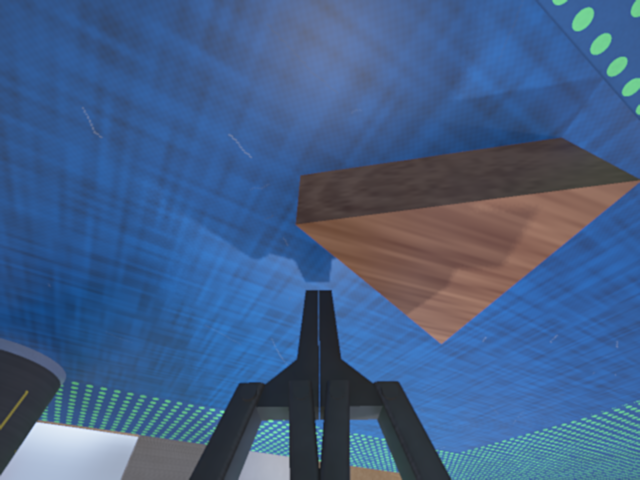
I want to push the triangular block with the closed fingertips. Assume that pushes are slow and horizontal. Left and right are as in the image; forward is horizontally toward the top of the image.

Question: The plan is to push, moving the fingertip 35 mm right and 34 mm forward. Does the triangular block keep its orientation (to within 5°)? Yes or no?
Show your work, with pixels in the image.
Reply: The push goes from [318, 298] to [422, 234].
In the image, it goes mostly right.
The center of mass is at [436, 237]. Projected to the push's height, it's at [432, 231].
The push's line passes through the center of mass.
Pushing right, through the center of mass, slides it with almost no turn.
Answer: Yes
